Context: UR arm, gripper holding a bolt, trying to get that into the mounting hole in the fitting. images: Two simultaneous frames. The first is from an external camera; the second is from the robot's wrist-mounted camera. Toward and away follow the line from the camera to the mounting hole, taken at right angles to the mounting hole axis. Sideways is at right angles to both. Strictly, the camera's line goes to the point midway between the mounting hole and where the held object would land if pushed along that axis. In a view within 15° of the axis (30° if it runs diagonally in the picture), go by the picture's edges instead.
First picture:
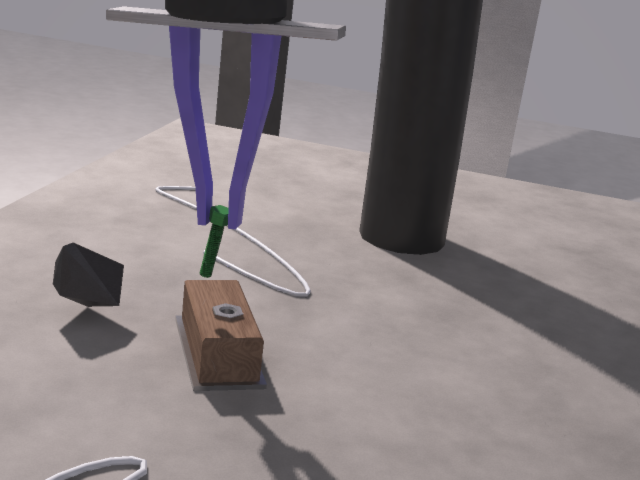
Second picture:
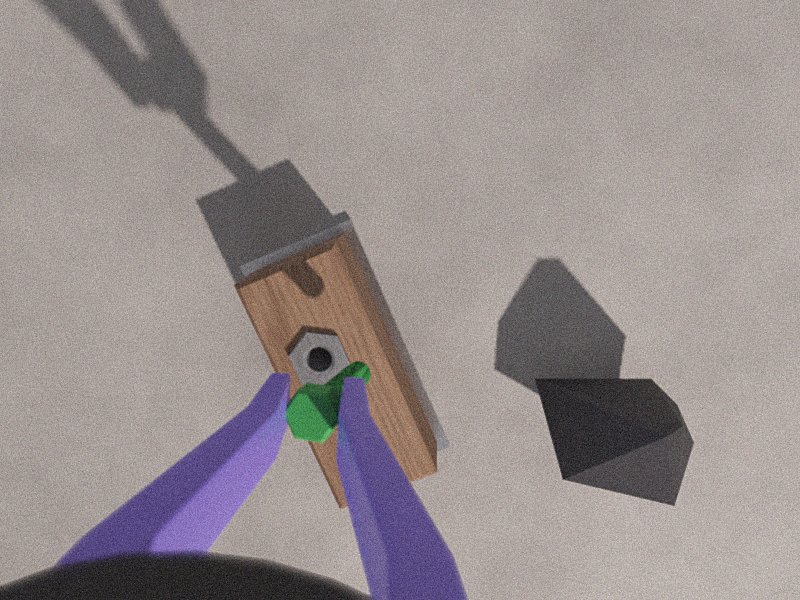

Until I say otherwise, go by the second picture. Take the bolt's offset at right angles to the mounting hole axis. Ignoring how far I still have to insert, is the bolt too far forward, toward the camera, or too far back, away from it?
It's too far forward.
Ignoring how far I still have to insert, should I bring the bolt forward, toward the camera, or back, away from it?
I should bring it back.
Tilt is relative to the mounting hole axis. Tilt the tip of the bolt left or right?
Left
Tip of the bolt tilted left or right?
Right
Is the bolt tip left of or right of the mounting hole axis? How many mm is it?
right, 13.2 mm
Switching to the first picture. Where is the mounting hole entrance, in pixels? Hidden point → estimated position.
[228, 310]
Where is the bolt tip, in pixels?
[205, 274]
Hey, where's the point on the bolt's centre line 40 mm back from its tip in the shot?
[220, 217]
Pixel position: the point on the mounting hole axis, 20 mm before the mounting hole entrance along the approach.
[230, 280]
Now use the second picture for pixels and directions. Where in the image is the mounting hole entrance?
[318, 360]
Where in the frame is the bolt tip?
[358, 373]
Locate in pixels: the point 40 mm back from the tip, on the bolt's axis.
[316, 411]
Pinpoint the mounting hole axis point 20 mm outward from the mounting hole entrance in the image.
[308, 379]
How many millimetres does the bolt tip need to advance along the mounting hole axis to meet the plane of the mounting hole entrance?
22.5 mm
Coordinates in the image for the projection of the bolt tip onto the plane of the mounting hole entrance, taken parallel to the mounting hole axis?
[365, 353]
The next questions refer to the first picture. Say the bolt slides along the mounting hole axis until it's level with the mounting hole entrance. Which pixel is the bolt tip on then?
[202, 307]
